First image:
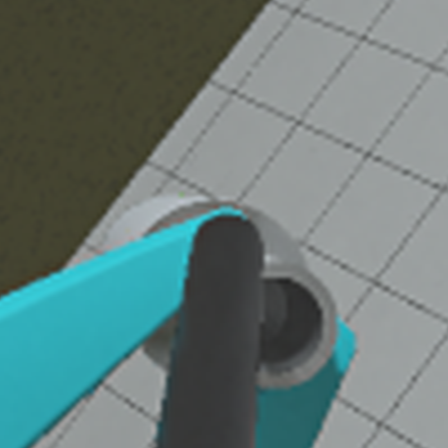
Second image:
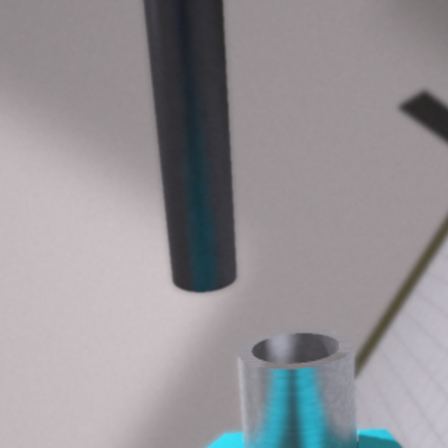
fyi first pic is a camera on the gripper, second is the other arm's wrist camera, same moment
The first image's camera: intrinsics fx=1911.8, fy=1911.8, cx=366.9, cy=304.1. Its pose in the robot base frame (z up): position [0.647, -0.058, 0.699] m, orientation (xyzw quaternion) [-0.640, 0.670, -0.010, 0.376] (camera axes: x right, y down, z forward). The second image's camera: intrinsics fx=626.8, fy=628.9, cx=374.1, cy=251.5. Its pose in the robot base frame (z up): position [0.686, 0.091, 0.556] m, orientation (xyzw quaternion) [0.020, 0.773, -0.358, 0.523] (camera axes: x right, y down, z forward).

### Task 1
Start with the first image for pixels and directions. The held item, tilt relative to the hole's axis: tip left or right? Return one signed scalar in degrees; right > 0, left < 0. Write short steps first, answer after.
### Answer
Tip at (227, 248)
50 mm back along its center line: (210, 400)
If it were straight, that would be at (294, 269)
The difference has a component of 81.6 px left
At about 11.49 px/mm, that's 81.6 / 11.49 = 7.1 mm
Its rear end leans asin(7.1 / 50) = 8° that way, so its tip points right
So: 8
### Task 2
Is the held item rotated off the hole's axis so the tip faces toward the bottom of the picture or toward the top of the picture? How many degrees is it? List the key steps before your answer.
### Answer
Tip at (227, 248)
50 mm back along its center line: (210, 400)
If it were straight, that would be at (294, 269)
The difference has a component of 131.7 px toward the bottom of the picture
At about 11.53 px/mm, that's 131.7 / 11.53 = 11.4 mm
Its rear end leans asin(11.4 / 50) = 13° that way, so its tip points toward the top of the picture
So: up, 13°
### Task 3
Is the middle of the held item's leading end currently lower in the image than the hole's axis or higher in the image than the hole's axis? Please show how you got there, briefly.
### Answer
Tip at (227, 248), hole at (275, 325)
Gap along the axis ≈ 9.3 mm
Pushed straight in, it lands at (218, 245)
Its miss has a component of 80.1 px toward the top of the picture
Scale that way ≈ 8.53 px/mm
Offset = 80.1 / 8.53 = 9.4 mm
So: higher
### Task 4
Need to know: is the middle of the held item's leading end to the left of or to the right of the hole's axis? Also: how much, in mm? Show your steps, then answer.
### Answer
Tip at (227, 248), hole at (275, 325)
Gap along the axis ≈ 9.3 mm
Pushed straight in, it lands at (218, 245)
Its miss has a component of 57.2 px left
Scale that way ≈ 8.49 px/mm
Offset = 57.2 / 8.49 = 6.7 mm
So: left, 6.7 mm
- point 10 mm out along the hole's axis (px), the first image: (288, 331)
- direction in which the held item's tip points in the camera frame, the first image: [-0.04, -0.29, 0.96]
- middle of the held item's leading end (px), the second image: (205, 277)
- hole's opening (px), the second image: (296, 347)
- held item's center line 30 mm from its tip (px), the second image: (186, 31)
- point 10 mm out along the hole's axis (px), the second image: (292, 271)
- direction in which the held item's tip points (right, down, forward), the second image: [-0.05, 0.90, 0.44]
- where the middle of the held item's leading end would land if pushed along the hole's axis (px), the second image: (210, 345)
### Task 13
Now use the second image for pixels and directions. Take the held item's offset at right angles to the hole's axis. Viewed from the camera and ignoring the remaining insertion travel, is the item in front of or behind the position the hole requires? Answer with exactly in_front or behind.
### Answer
behind
